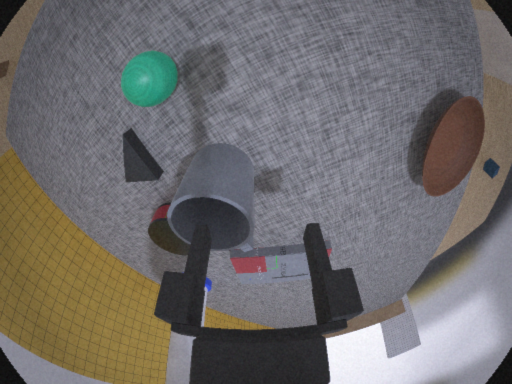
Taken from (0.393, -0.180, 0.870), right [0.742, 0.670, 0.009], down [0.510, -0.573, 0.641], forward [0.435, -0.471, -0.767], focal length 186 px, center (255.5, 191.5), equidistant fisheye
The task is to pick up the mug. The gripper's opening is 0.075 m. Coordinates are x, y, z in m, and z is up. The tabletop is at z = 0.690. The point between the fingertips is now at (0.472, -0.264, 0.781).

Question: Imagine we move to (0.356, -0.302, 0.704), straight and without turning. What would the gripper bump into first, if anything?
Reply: The mug

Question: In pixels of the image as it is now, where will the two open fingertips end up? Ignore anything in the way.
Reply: (124, 143) and (181, 135)
